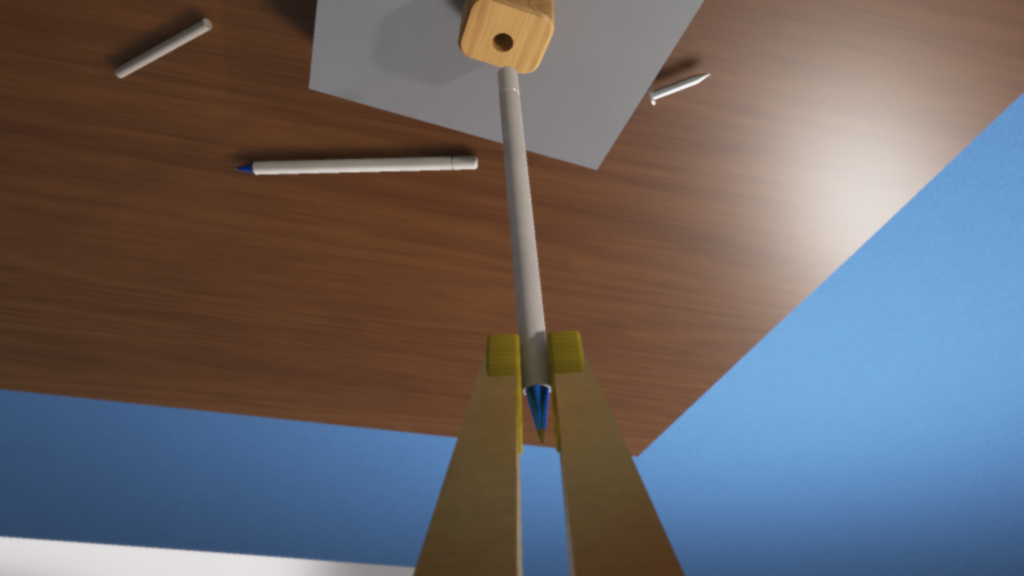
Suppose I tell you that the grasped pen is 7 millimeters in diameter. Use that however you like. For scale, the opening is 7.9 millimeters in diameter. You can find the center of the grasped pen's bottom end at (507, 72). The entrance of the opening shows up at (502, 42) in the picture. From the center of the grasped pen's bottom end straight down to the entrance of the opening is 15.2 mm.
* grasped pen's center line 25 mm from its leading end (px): (511, 119)
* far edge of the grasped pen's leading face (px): (506, 78)
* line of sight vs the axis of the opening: 34°
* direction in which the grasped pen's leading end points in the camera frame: [-0.06, -0.82, 0.57]
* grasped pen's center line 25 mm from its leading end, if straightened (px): (504, 118)
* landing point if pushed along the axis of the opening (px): (508, 47)
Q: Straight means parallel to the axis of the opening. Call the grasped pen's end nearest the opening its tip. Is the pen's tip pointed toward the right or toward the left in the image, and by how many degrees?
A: Toward the left, 5°
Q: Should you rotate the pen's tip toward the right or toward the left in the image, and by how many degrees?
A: Toward the right, 5°
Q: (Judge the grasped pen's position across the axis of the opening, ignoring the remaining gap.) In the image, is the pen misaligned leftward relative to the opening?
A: No
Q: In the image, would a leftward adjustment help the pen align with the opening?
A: Yes
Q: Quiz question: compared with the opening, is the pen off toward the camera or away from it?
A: Away from it
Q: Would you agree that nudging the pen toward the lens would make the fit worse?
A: No
